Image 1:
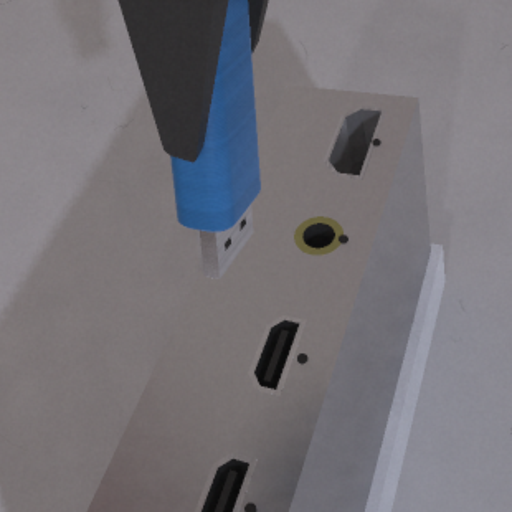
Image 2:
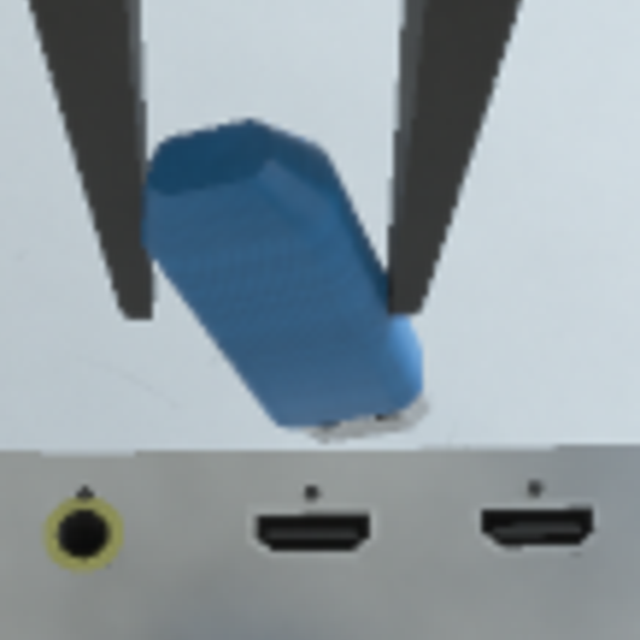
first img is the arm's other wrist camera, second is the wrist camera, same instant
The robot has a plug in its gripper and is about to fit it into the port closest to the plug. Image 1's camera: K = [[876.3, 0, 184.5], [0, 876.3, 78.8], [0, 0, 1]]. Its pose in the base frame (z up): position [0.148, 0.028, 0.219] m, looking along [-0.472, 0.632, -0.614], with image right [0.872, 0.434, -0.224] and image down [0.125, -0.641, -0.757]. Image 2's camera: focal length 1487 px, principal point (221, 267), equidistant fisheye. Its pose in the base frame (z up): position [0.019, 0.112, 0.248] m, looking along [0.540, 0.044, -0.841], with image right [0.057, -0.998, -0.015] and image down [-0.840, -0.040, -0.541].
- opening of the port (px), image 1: (275, 352)
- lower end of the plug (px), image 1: (224, 254)
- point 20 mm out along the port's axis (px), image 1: (257, 288)
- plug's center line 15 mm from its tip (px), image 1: (217, 172)
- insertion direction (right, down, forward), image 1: [0.22, 0.76, 0.61]
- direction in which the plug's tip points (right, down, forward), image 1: [0.09, 0.93, 0.37]
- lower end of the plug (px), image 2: (367, 418)
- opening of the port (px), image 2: (312, 532)
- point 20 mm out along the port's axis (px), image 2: (319, 464)
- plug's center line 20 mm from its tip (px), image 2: (312, 327)
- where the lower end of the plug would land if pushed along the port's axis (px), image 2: (347, 543)
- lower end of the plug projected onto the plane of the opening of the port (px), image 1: (260, 370)
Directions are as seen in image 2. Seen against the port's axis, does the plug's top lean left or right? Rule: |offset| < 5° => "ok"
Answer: left
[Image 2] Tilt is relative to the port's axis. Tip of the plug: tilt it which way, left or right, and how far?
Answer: 19° to the left
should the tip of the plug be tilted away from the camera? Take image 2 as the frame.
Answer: no
